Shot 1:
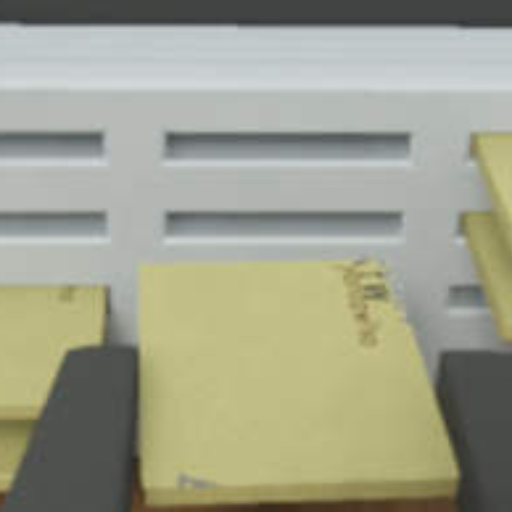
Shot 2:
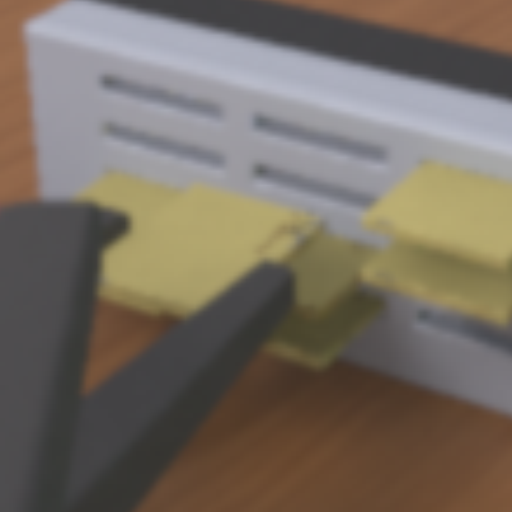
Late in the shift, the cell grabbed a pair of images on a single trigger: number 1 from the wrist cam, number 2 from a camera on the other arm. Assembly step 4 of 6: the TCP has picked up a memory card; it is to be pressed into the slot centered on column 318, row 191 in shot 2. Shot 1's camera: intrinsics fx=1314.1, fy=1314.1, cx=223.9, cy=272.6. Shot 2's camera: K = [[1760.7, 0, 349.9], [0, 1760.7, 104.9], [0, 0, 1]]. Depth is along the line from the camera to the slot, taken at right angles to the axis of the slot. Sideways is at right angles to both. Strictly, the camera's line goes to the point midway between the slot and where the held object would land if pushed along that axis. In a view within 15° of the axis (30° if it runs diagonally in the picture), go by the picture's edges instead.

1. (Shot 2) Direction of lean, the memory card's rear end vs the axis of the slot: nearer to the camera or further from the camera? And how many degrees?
Nearer, 2 degrees
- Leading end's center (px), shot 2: x=260, y=205
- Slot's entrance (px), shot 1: x=284, y=227
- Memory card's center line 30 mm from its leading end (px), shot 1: x=298, y=474
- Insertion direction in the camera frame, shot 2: [0.50, -0.38, 0.78]
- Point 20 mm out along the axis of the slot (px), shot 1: x=299, y=337
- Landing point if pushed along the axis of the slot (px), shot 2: x=301, y=173
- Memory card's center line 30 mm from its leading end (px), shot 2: x=154, y=293
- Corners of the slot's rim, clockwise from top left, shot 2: x=253, y=165, x=385, y=201, x=384, y=218, x=253, y=181

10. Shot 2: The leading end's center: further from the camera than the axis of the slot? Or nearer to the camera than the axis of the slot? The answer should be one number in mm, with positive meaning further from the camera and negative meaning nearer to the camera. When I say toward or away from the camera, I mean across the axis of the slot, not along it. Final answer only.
0.3
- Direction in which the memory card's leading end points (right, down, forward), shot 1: [-0.07, -0.53, 0.85]
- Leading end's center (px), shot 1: x=263, y=269
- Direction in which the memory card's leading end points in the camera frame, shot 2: [0.47, -0.38, 0.80]
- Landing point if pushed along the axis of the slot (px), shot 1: x=256, y=206
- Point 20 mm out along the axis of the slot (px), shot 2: x=250, y=245

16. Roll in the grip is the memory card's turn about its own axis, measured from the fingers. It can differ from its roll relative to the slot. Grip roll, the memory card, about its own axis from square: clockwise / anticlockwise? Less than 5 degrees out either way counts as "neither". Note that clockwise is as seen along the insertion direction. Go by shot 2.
neither

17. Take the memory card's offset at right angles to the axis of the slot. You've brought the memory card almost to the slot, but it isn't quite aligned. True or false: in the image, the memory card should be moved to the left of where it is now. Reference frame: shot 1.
False

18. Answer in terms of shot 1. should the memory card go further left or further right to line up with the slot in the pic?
further right
